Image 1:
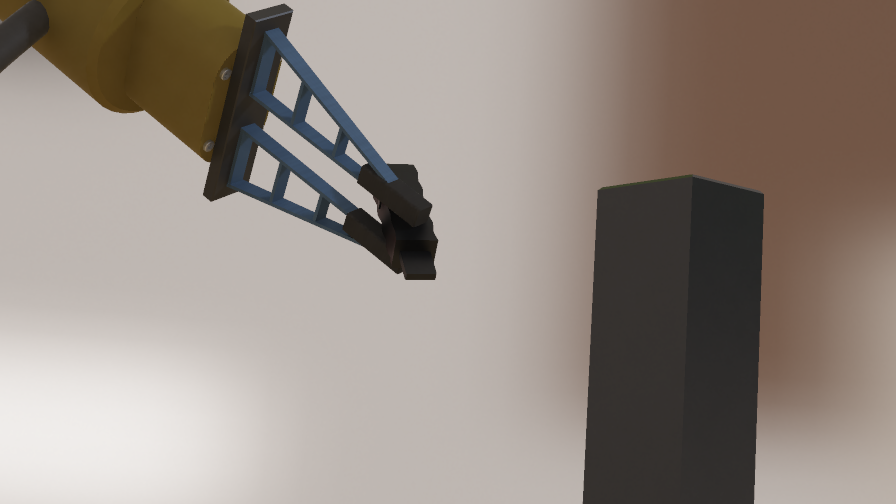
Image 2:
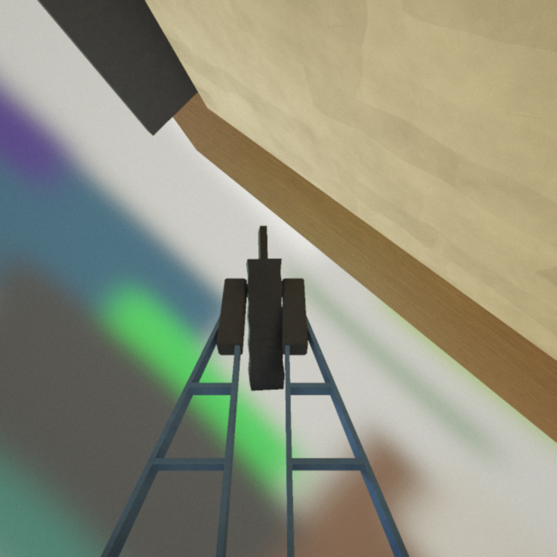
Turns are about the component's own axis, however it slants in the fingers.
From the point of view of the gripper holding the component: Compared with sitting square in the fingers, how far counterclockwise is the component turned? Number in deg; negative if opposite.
-7
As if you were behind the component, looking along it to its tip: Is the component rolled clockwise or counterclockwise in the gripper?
clockwise
